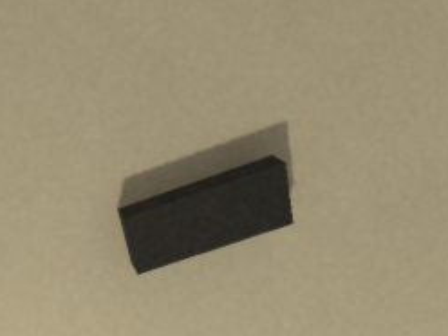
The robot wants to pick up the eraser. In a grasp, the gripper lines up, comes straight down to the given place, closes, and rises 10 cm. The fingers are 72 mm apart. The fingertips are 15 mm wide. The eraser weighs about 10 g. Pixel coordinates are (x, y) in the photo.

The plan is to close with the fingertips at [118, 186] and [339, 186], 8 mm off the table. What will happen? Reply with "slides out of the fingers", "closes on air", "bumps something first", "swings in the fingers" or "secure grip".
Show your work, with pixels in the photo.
Way in: clear.
The fingers overlap it by 4 mm from their tips.
They meet a corner or a slope.
That's too steep for friction to hold.
Answer: slides out of the fingers
